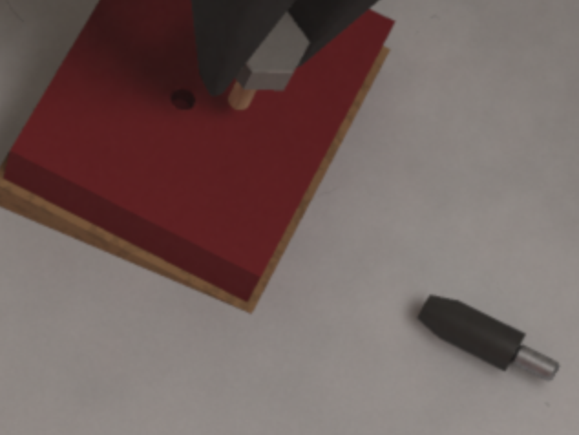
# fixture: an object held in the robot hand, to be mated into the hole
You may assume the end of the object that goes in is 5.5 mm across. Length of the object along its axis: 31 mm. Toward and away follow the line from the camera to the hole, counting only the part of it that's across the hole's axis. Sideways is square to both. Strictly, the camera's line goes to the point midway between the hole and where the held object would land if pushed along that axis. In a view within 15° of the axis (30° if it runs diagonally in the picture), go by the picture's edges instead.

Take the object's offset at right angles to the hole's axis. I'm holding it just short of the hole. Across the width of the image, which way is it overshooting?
To the right.
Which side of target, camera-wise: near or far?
Near.
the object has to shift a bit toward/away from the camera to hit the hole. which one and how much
away, 1.2 mm
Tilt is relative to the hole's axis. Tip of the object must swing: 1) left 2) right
2
